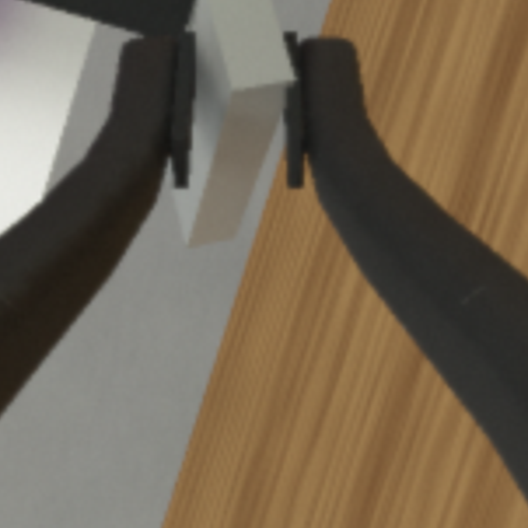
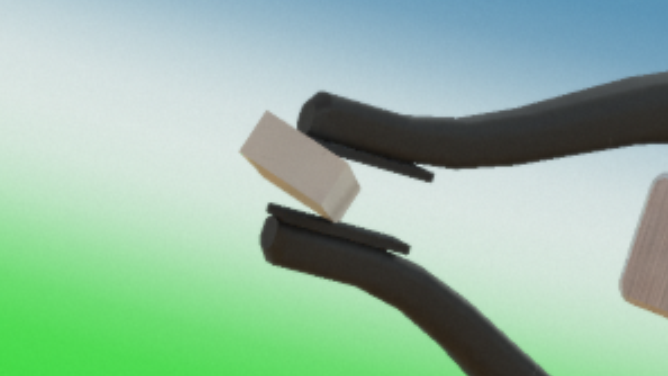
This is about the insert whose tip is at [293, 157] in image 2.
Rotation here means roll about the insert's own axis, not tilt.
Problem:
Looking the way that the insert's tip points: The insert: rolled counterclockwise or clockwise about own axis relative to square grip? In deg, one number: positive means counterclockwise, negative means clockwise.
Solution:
15
